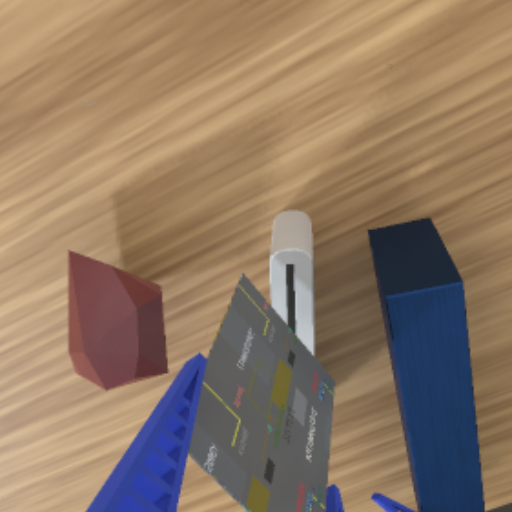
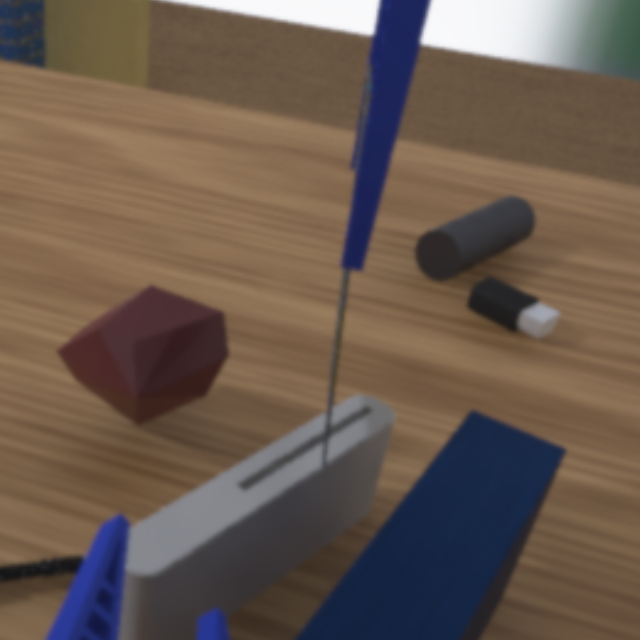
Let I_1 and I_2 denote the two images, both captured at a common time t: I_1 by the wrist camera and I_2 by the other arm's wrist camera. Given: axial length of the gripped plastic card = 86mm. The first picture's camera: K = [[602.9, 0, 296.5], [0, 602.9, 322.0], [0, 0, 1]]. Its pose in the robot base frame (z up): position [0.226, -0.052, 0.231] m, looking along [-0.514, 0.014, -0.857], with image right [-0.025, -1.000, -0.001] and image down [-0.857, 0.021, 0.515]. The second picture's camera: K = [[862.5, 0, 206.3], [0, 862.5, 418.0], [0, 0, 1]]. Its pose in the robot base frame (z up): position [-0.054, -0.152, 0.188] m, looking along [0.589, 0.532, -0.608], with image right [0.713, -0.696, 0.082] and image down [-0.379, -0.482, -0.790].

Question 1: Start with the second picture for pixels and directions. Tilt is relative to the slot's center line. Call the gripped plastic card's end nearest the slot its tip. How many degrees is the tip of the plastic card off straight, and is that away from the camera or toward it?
4°, toward the camera

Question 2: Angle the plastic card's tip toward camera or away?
away

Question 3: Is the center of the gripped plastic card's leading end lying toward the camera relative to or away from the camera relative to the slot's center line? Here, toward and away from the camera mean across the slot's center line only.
away

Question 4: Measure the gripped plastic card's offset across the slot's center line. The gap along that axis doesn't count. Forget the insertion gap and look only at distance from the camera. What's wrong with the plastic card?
Too far from the camera.

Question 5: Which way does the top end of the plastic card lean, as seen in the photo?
Left

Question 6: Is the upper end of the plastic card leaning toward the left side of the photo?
Yes

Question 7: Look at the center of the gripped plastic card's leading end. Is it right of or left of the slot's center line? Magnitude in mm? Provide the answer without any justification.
right, 3.1 mm

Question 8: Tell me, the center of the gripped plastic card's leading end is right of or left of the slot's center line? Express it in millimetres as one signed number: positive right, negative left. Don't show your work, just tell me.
3.1

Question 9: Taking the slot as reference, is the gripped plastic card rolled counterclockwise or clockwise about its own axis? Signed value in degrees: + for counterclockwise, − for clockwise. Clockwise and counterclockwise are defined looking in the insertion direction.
36

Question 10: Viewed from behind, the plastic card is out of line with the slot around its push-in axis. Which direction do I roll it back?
Clockwise
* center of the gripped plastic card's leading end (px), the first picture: (290, 329)
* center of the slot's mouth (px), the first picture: (292, 332)
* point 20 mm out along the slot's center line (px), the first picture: (291, 362)
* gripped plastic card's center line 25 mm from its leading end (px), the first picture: (282, 369)
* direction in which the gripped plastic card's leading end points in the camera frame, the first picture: [0.10, -0.50, 0.86]
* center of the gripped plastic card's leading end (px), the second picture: (328, 411)
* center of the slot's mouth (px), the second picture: (309, 444)
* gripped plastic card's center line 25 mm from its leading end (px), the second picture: (338, 330)
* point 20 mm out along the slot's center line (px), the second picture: (321, 386)
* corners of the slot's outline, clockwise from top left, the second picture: (237, 484), (366, 405), (373, 409), (244, 490)
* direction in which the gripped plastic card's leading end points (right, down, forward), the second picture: [-0.03, 0.84, 0.54]
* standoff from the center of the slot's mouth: 8.6 mm
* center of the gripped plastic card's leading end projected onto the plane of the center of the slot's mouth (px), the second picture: (323, 435)
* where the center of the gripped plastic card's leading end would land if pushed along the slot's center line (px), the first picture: (290, 317)
